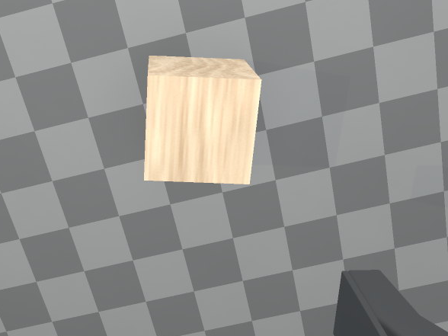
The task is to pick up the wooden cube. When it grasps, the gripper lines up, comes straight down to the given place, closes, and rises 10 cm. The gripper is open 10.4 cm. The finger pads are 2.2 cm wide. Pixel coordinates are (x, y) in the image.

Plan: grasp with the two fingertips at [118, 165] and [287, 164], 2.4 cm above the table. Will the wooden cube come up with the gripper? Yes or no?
Yes
